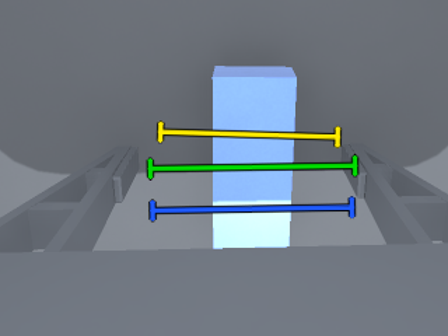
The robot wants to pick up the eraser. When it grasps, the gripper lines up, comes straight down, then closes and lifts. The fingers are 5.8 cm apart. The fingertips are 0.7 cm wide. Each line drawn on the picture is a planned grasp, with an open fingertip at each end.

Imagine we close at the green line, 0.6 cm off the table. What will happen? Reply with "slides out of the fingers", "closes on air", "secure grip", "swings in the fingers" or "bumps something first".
secure grip
